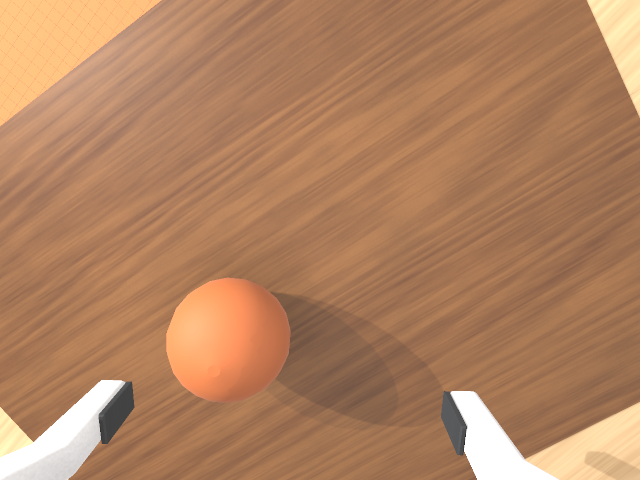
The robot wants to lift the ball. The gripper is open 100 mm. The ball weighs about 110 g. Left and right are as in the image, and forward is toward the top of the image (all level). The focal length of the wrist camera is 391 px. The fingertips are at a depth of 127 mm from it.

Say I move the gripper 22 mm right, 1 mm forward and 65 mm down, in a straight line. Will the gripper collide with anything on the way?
No
